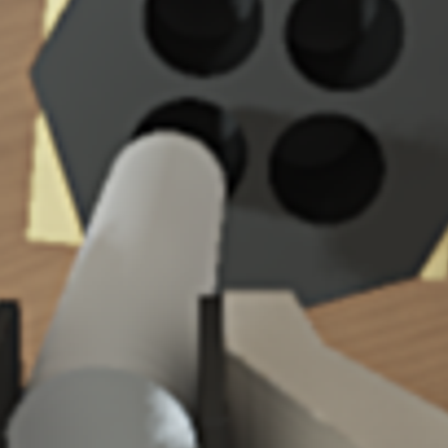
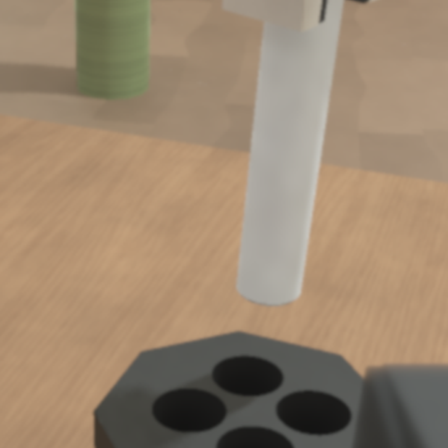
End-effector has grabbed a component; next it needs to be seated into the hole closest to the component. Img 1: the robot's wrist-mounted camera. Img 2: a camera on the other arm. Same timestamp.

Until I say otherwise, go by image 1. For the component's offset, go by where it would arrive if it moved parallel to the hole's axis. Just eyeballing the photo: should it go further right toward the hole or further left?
It should go further right.
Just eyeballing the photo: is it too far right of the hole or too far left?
It's too far left.
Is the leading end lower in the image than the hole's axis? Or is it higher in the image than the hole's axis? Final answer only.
higher
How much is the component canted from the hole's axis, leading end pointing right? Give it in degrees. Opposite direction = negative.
3
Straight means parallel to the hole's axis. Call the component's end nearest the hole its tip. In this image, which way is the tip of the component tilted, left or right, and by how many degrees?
Right, 3 degrees
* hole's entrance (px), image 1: (188, 155)
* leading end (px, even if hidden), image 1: (167, 187)
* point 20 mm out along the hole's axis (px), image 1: (187, 186)
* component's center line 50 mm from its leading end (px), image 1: (139, 300)
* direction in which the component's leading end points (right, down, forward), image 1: [0.02, -0.23, 0.97]
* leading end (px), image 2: (267, 292)
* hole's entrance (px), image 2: (247, 375)
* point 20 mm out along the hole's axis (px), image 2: (252, 318)
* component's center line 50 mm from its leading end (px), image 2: (290, 117)
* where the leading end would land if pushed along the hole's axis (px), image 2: (260, 373)
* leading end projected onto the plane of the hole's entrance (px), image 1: (171, 142)
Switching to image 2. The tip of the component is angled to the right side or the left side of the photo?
It is angled to the left side.
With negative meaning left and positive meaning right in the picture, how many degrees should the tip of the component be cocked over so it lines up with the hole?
2°
